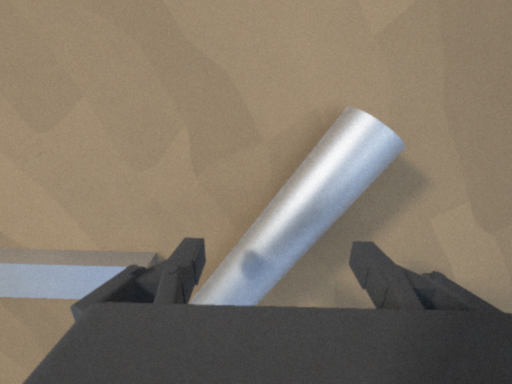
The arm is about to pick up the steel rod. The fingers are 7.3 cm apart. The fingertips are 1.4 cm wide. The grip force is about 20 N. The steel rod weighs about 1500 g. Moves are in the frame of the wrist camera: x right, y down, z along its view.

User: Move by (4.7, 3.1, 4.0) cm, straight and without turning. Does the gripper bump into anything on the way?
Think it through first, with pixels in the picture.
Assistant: Path of the gripper's tip: (277, 251) to (340, 281)
Height above the table: 5.2 cm to 2.5 cm
After 3.7 cm, a finger hits the steel rod at (255, 277).
Answer: Yes.

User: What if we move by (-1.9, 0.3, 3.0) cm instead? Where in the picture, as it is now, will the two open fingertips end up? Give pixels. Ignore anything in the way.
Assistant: (185, 243) and (300, 245)
